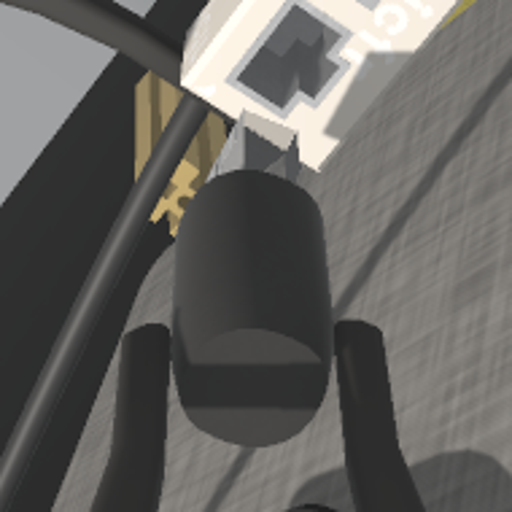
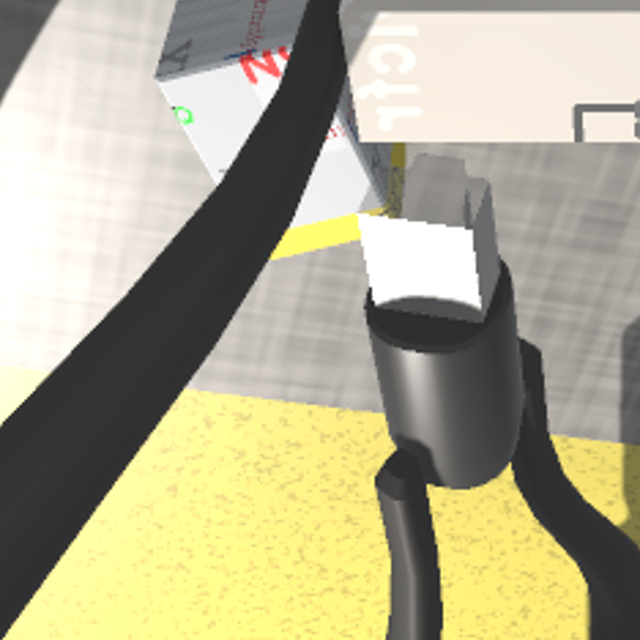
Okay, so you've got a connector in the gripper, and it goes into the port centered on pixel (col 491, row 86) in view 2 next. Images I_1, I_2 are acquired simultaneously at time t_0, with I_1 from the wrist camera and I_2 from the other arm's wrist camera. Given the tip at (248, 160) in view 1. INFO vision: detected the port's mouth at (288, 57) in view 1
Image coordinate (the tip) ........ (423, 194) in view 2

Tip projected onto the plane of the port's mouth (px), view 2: (408, 88)
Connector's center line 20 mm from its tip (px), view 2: (442, 320)
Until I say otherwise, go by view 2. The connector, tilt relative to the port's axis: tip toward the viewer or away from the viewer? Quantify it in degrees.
Toward, 2°
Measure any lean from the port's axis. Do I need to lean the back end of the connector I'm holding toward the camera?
Yes.
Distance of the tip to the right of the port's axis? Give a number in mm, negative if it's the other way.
-8
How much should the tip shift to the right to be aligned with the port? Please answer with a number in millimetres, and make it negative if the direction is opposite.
8
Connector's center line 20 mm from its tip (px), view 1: (250, 257)
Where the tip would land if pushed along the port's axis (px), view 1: (249, 104)
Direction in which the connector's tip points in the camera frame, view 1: [-0.01, -0.55, 0.83]
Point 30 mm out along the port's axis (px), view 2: (511, 297)
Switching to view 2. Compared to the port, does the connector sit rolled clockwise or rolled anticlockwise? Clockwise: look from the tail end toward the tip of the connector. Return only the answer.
Anticlockwise
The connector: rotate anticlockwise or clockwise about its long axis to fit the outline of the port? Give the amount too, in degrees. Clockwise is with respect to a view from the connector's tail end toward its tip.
Clockwise, 10°
